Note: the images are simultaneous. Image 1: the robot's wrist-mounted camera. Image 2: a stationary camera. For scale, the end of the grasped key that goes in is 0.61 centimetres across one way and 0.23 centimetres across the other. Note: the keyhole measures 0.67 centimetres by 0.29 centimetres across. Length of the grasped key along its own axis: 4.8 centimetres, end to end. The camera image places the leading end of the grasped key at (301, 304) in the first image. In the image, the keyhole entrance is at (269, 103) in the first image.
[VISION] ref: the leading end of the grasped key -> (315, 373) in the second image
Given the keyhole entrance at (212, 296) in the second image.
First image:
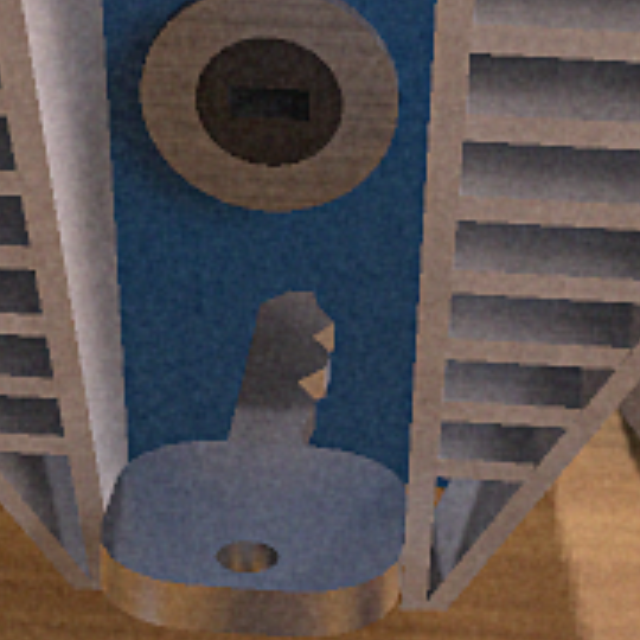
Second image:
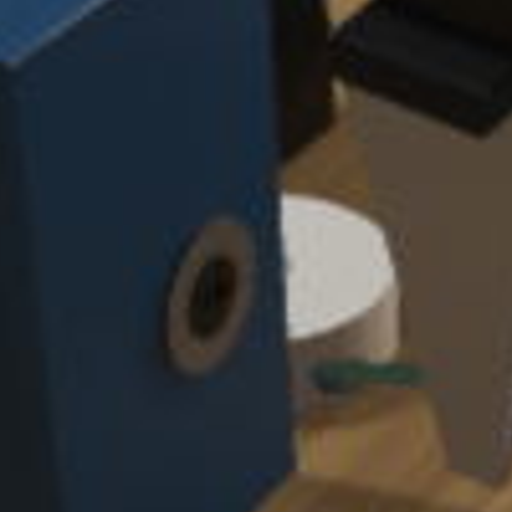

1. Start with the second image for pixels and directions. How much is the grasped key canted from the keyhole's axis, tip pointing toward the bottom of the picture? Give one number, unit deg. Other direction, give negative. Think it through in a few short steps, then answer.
Tip at (315, 373)
10 mm back along its center line: (378, 378)
If it were straight, that would be at (380, 392)
The difference has a component of 13.0 px toward the top of the picture
At about 7.55 px/mm, that's 13.0 / 7.55 = 1.7 mm
Its rear end leans asin(1.7 / 10) = 10° that way, so its tip points toward the bottom of the picture
So: 10

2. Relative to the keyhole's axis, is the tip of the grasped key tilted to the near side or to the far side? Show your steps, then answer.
Tip at (315, 373)
10 mm back along its center line: (378, 378)
If it were straight, that would be at (380, 392)
The difference has a component of 4.7 px to the near side
At about 3.25 px/mm, that's 4.7 / 3.25 = 1.4 mm
Its rear end leans asin(1.4 / 10) = 8° that way, so its tip points to the far side
So: far side

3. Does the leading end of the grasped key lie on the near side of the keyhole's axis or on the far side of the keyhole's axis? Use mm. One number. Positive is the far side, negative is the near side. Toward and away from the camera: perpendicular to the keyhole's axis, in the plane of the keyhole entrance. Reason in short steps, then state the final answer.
The second image: tip at (315, 373), keyhole at (212, 296)
The first image: tip at (301, 304), keyhole at (269, 103)
Let g be the gap along the axis, d the offset away from the second image's camera, and s the offset downward in the second image
s ≈ 5.8 mm
In the second image it looks 16.0 mm out along the axis: 0.88 g + 0.48 d = 16.0
In the first image it looks 5.3 mm across the axis (right is positive): 0.86 d - 0.5 s = 5.3
Solving: g = 13.0 mm, d = 9.5 mm
So: 9.5

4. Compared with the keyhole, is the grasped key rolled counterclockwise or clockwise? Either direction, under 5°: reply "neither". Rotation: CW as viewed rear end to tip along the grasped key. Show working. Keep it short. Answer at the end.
Across its tip, its midline runs from (313, 365) to (317, 380)
Matched to the keyhole, that would run from (313, 365) to (317, 380)
So it's rolled about 0°
So: neither
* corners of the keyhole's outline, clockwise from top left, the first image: (228, 85), (309, 90), (309, 120), (228, 115)
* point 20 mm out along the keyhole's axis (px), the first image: (245, 244)
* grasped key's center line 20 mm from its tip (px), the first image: (279, 414)
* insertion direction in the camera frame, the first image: [0.07, -0.68, 0.73]
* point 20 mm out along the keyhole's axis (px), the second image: (342, 335)
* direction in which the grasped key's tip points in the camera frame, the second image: [-0.87, -0.08, 0.48]
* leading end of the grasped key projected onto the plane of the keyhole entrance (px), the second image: (232, 347)
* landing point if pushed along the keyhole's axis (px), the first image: (313, 212)

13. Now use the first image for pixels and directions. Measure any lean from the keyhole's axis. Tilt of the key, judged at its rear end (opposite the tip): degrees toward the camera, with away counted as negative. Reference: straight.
13°

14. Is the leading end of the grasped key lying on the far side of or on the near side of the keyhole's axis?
far side

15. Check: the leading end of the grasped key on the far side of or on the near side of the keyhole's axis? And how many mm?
far side, 9.9 mm

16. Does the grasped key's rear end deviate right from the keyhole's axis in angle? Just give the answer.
no

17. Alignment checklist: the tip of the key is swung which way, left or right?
right
